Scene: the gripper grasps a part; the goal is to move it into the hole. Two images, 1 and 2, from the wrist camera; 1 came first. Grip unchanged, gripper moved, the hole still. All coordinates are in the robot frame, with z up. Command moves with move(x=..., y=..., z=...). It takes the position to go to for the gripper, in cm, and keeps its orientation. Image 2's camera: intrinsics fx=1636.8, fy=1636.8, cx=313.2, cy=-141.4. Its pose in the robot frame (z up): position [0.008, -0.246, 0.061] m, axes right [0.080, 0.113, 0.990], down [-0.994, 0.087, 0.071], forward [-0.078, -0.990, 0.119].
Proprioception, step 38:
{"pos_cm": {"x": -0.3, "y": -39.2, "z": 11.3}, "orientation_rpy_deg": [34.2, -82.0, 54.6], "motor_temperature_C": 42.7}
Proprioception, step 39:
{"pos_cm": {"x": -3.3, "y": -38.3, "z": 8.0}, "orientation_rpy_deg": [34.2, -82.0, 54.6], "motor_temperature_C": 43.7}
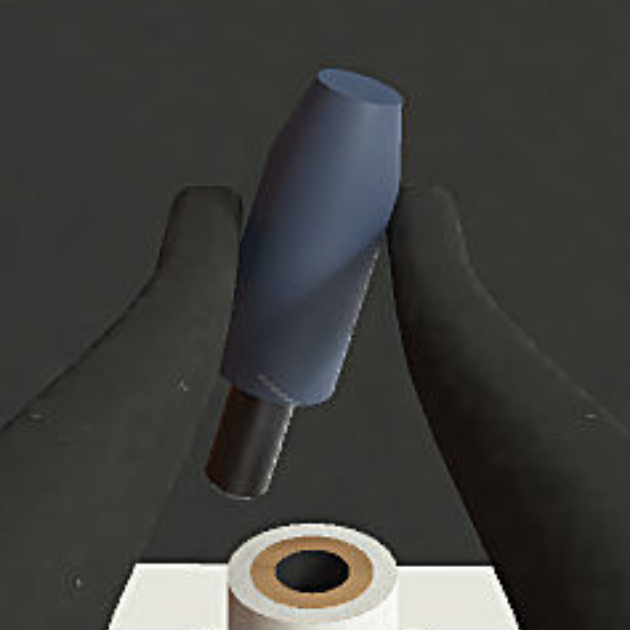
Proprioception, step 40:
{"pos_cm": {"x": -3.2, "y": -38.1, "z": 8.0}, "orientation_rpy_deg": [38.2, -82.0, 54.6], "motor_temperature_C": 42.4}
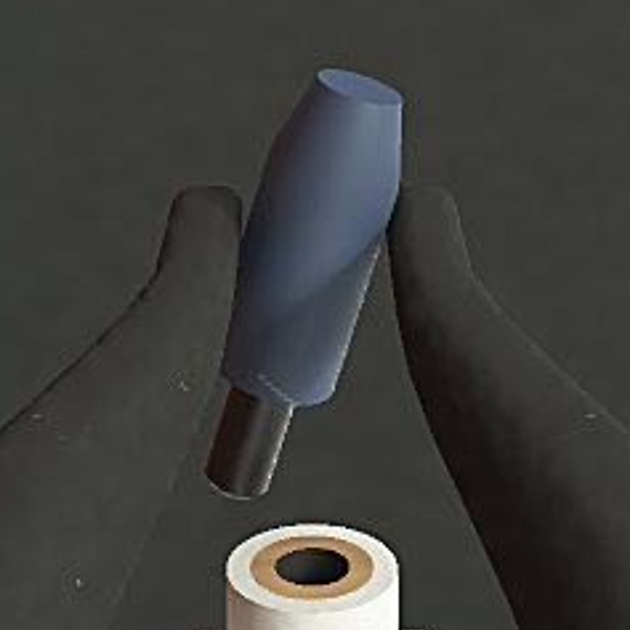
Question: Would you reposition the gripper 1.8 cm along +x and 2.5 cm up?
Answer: move(x=-1.4, y=-38.1, z=10.5)
